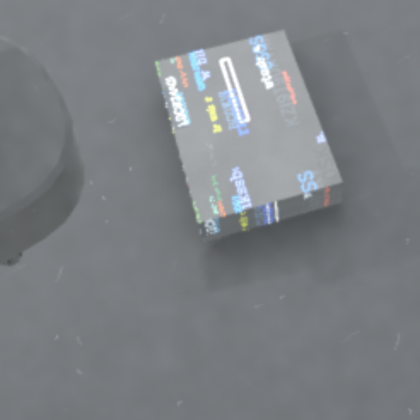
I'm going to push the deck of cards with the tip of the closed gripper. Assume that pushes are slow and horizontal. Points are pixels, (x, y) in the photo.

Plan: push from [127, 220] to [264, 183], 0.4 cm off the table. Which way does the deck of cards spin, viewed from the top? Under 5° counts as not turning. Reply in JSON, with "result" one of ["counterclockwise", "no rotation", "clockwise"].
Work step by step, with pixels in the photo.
In the photo, it goes mostly right.
The center of mass is at [245, 130]. Projected to the push's height, it's at [246, 135].
The push's line passes below the center of mass.
Pushing right, below the center of mass, turns it counterclockwise.
Answer: {"result": "counterclockwise"}
